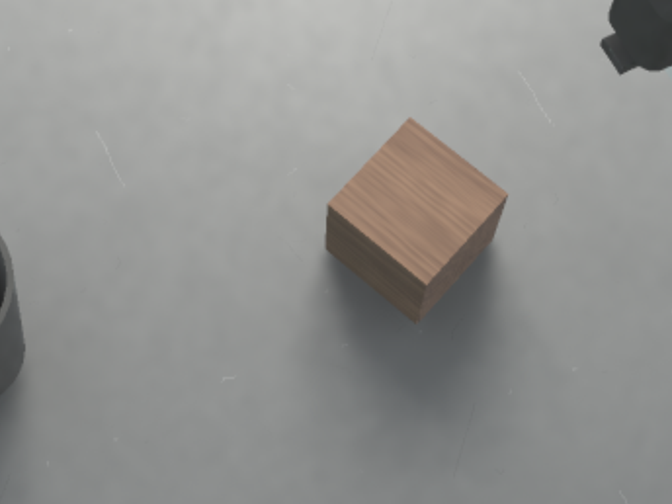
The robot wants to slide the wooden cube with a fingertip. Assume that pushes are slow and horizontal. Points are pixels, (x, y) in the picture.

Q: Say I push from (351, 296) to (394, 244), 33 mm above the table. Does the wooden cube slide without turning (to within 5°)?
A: Yes

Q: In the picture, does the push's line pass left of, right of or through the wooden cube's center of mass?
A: Through it

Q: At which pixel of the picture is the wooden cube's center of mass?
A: (413, 222)

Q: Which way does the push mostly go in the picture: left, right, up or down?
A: up
